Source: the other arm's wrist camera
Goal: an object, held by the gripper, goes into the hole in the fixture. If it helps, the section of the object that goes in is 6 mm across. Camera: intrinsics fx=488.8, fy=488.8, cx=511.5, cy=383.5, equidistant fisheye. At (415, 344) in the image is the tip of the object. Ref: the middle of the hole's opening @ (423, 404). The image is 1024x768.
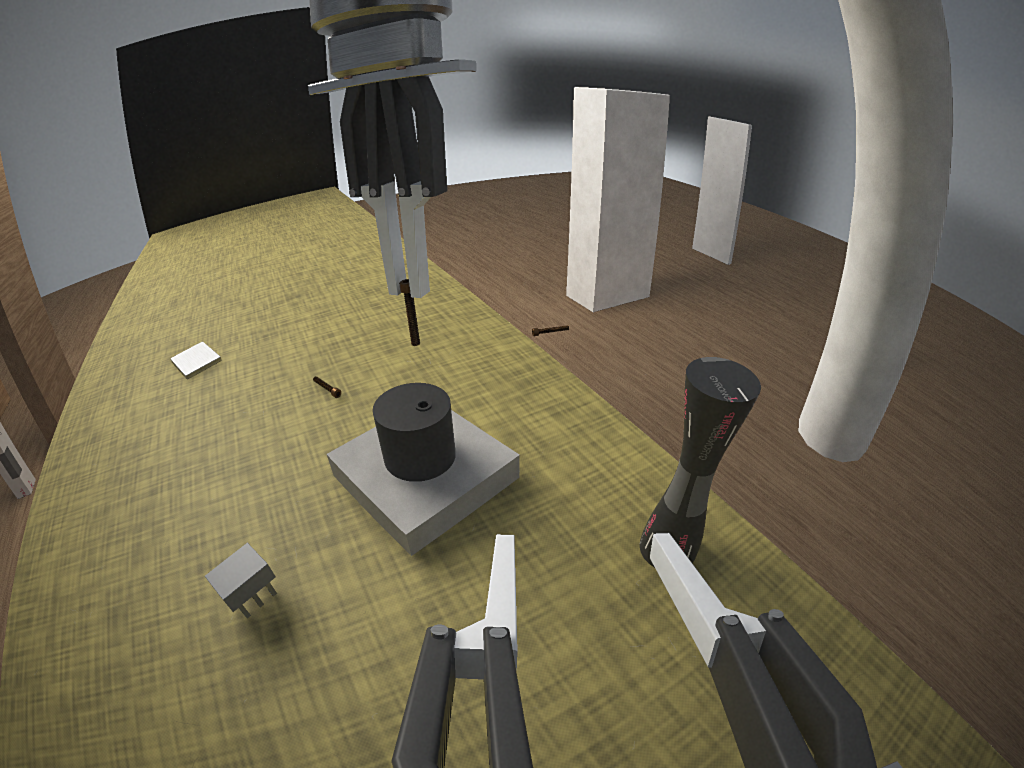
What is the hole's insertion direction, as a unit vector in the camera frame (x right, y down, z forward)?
[0.00, 0.82, 0.57]
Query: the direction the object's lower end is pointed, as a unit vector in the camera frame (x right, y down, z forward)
[0.03, 0.83, 0.56]
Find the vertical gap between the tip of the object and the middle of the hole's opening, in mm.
44.8 mm
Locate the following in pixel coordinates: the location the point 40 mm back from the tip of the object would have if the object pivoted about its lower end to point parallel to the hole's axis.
(409, 285)
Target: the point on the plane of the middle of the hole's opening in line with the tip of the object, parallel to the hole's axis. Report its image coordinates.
(423, 401)
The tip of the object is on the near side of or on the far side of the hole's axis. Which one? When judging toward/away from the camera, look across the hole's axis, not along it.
far side
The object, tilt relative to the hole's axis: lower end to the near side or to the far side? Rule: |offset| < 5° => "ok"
ok
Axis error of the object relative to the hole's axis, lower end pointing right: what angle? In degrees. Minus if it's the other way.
1
